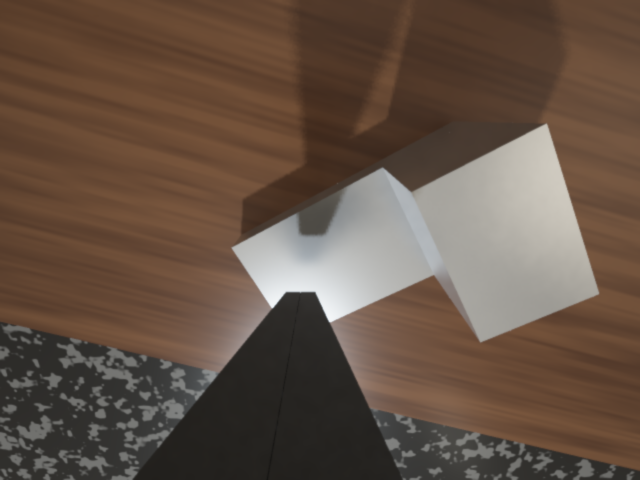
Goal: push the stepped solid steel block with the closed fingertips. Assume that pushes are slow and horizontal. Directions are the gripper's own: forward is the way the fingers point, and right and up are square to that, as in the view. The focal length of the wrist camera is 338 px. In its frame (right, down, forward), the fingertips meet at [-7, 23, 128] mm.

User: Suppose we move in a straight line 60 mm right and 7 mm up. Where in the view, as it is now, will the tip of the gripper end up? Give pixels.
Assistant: [464, 283]

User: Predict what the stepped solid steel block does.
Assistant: It slides, and turns counterclockwise by about 20° (seen from above).
